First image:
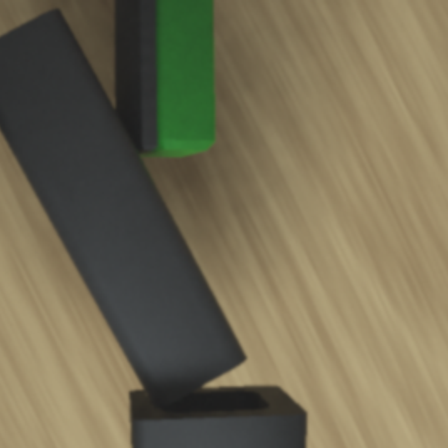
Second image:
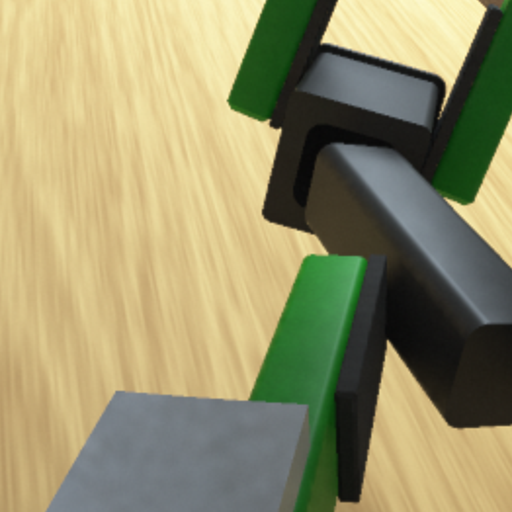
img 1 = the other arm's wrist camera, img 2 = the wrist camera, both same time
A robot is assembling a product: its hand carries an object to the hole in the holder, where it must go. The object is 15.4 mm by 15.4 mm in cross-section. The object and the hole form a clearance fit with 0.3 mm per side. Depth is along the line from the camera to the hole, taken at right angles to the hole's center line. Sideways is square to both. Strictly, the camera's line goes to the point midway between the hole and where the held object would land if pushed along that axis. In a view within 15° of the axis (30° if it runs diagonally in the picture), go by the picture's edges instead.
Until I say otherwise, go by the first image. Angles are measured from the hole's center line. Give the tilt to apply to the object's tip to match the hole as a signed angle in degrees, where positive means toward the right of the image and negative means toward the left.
-27°

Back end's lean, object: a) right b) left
b

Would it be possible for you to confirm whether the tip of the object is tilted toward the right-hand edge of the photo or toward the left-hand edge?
It is tilted toward the right-hand edge.

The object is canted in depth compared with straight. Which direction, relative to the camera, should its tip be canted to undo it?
Toward the camera

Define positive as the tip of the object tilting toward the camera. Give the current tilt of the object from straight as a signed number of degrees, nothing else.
-5

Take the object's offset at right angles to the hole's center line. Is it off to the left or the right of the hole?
left
